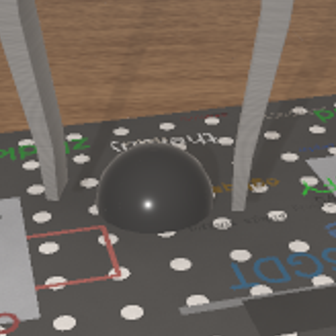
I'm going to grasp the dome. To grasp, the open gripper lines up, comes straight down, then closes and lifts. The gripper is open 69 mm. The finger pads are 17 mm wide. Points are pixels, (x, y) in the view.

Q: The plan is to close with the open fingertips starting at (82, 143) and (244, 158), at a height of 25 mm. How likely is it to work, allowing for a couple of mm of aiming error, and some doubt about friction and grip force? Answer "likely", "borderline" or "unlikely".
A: unlikely
